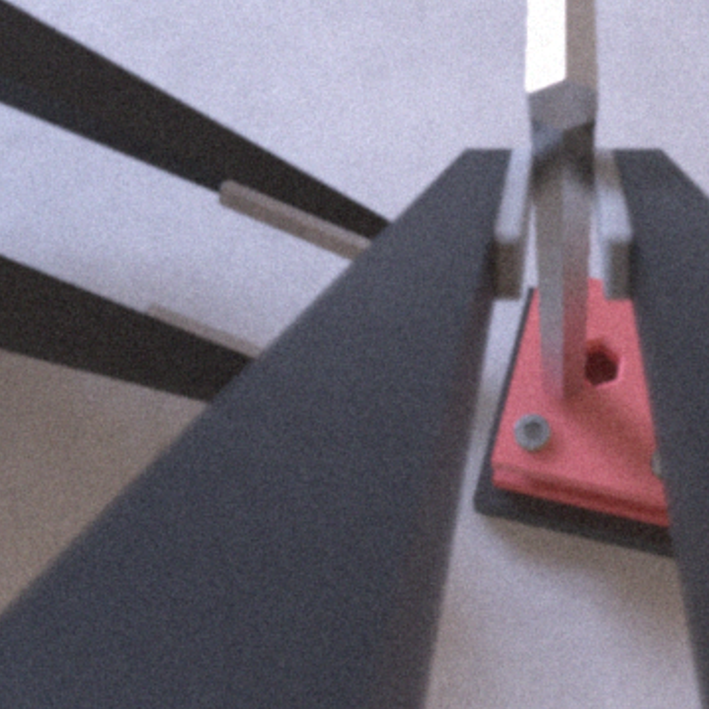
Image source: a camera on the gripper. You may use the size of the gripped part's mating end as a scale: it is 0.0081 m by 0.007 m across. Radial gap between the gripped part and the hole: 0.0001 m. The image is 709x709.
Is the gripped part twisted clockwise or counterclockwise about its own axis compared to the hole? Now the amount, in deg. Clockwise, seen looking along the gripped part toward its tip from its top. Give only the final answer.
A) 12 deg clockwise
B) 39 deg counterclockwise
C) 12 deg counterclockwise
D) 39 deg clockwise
C
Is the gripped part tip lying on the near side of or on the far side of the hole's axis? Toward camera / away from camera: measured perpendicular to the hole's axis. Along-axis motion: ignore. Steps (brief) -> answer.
Tip at (563, 379), hole at (598, 362)
Gap along the axis ≈ 1.4 mm
Pushed straight in, it lands at (562, 382)
Its miss has a component of 25.5 px to the near side
Scale that way ≈ 5.48 px/mm
Offset = 25.5 / 5.48 = 4.7 mm
Answer: Near side
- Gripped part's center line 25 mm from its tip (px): (563, 310)
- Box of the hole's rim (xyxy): [577, 341, 620, 384]
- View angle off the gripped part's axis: 23 deg
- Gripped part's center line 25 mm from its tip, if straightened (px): (570, 312)
